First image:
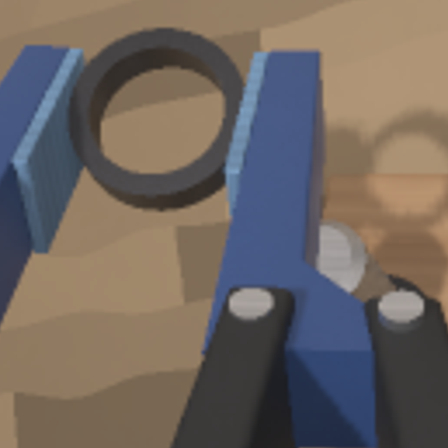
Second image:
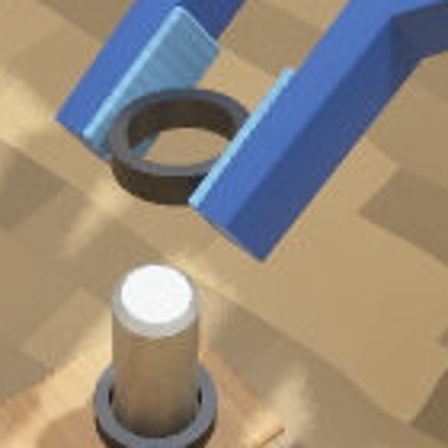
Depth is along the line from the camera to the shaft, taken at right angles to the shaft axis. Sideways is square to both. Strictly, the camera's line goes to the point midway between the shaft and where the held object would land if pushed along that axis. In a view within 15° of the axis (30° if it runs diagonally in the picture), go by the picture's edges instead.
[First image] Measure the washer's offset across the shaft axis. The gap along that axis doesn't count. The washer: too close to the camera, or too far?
Too far
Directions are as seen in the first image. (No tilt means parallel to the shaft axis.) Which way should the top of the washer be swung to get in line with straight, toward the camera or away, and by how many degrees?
Away from the camera, 14.0°
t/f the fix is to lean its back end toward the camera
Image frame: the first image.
false
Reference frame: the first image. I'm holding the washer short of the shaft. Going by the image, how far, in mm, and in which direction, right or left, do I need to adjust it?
5.1 mm, right
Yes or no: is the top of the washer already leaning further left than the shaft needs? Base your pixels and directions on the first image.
no
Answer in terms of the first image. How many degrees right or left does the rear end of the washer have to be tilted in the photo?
5.8° left.
